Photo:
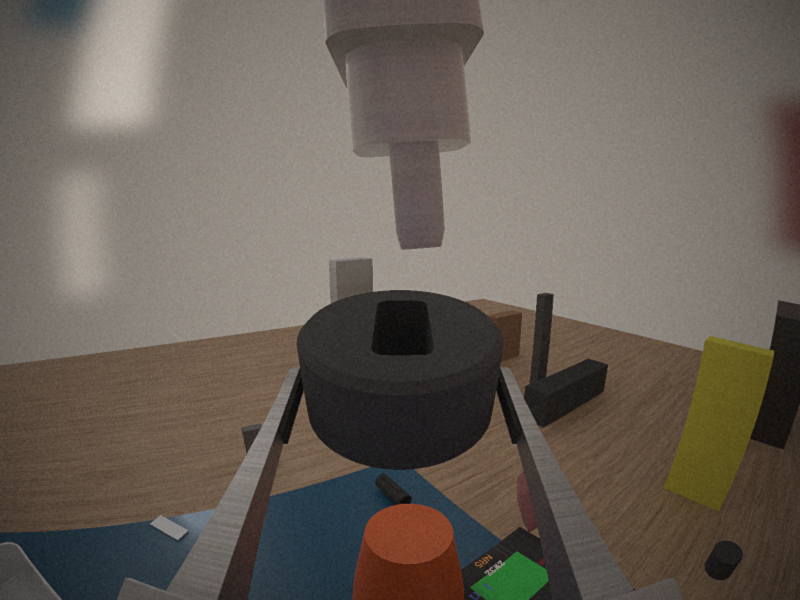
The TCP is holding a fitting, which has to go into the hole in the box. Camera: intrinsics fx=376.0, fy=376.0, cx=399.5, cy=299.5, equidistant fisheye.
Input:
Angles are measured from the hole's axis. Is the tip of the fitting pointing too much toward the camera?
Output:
Yes

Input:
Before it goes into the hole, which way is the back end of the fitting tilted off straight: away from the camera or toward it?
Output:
The back end is tilted 6° away from the camera.

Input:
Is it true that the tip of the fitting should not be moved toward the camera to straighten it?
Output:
Yes

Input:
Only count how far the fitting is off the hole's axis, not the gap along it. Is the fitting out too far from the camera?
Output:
Yes

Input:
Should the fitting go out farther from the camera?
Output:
No

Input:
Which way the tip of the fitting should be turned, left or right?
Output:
It should be turned to the left.

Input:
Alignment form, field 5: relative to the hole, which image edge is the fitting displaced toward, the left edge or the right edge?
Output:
Right edge

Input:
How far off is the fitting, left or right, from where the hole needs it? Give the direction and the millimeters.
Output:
4 mm right
